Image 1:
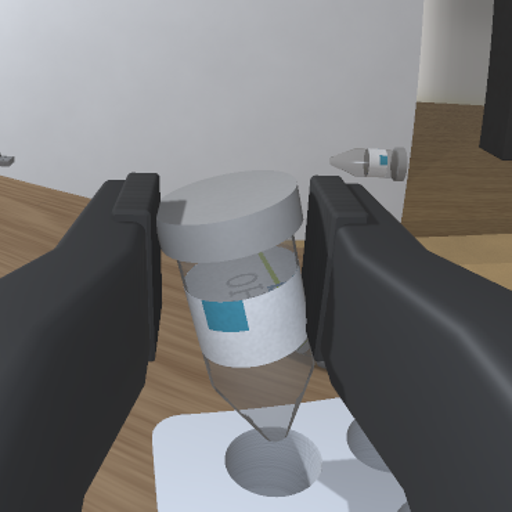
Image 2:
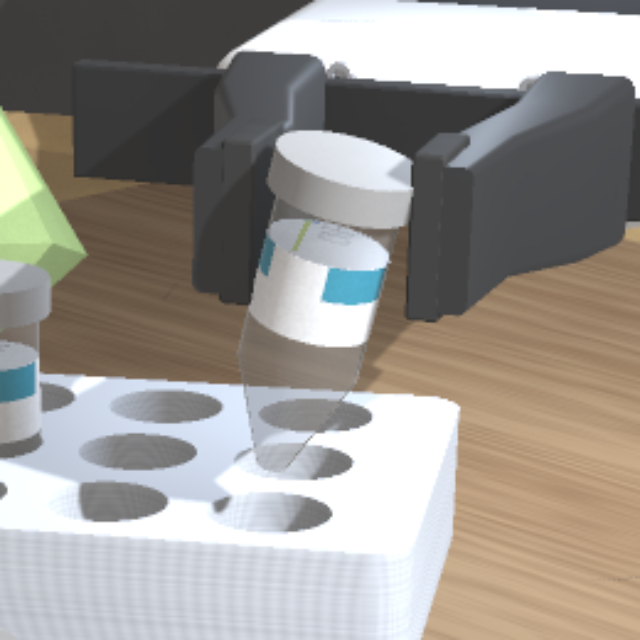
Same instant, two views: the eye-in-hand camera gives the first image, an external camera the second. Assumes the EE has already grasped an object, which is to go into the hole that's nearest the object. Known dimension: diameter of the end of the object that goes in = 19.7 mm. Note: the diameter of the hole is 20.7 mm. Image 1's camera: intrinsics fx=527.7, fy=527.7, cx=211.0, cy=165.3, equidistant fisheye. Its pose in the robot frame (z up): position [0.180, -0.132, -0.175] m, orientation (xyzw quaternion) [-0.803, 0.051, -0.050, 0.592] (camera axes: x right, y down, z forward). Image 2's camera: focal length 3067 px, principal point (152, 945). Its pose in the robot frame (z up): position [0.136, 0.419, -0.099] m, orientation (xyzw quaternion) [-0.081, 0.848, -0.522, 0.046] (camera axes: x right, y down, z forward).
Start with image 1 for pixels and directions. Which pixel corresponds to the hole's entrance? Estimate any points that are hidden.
(273, 459)
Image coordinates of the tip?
(276, 433)
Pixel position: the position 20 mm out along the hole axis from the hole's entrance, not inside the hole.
(283, 391)
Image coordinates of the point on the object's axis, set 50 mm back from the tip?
(226, 207)
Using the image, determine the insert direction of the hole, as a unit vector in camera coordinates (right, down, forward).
[-0.02, 0.96, 0.29]
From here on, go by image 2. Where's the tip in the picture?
(271, 465)
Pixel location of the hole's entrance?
(269, 512)
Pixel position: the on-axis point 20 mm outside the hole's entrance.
(272, 393)
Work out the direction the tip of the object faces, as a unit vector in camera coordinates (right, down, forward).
[-0.21, 0.81, 0.54]
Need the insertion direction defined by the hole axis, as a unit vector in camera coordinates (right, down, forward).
[-0.01, 0.89, 0.45]
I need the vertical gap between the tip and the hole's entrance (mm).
8.1 mm
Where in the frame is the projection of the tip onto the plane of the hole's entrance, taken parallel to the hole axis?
(270, 512)
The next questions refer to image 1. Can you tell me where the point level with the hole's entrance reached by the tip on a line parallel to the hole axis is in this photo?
(272, 458)
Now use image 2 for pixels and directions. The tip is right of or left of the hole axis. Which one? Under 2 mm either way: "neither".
neither
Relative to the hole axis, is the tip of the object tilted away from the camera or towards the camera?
away
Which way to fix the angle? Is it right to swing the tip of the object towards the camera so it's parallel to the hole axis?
yes
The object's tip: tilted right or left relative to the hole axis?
left
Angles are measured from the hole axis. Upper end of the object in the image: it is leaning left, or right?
right
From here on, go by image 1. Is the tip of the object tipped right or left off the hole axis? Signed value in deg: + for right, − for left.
13.7
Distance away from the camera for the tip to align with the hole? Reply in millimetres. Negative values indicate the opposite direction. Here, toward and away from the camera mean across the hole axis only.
-0.2
